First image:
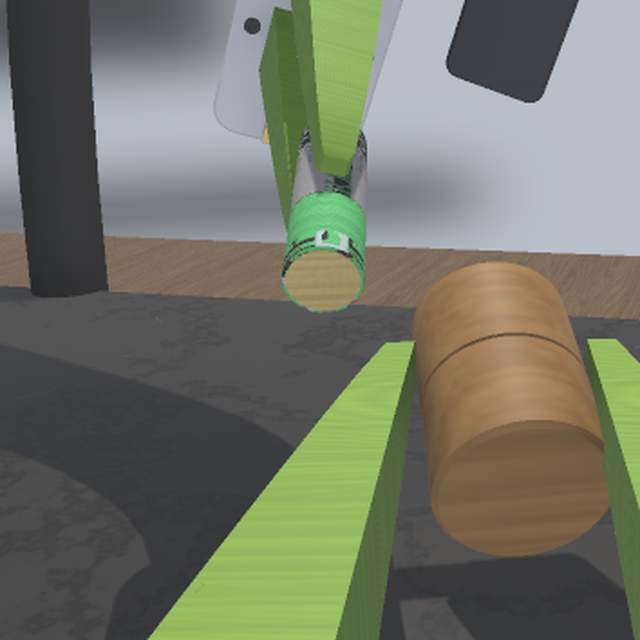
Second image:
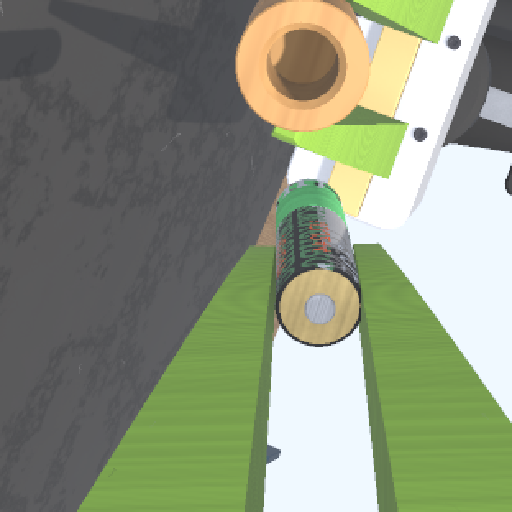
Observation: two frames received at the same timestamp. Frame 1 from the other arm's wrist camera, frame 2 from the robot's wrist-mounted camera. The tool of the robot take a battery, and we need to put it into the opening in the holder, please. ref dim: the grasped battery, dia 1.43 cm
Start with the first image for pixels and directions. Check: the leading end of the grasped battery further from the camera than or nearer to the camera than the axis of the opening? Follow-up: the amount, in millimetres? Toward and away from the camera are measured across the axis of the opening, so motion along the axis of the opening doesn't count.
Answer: Nearer, 12.1 mm

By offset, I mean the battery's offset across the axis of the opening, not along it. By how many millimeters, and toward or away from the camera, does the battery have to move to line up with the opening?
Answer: 12.1 mm away from the camera.

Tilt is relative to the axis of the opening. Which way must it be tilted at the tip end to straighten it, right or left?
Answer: right

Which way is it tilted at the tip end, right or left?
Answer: left
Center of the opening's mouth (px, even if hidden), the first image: [488, 325]
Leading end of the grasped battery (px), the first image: [323, 281]
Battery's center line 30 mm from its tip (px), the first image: [330, 193]
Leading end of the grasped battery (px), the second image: [308, 210]
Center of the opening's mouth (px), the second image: [302, 66]
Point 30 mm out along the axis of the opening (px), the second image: [302, 99]
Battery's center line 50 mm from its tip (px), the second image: [319, 307]
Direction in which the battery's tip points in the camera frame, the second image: [-0.04, -0.26, 0.97]
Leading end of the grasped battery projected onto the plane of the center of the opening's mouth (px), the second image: [308, 207]
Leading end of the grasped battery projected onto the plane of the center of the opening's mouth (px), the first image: [323, 288]
